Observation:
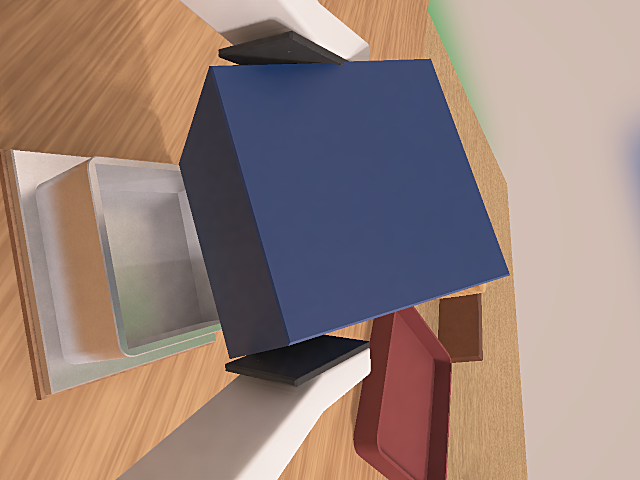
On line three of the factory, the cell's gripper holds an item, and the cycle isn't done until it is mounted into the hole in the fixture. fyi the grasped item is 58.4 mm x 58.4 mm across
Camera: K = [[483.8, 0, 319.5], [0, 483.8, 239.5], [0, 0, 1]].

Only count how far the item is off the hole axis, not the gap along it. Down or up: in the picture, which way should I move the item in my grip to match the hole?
up
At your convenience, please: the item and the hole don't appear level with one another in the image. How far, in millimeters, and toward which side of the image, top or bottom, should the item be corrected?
Toward the top, 6.9 mm
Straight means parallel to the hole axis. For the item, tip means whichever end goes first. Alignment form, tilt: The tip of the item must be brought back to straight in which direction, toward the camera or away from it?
The tip must be brought back 31° toward the camera.
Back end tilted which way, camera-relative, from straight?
Toward the camera.
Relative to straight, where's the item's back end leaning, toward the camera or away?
It's leaning toward the camera.
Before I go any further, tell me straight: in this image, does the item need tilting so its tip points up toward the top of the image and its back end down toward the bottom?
Yes
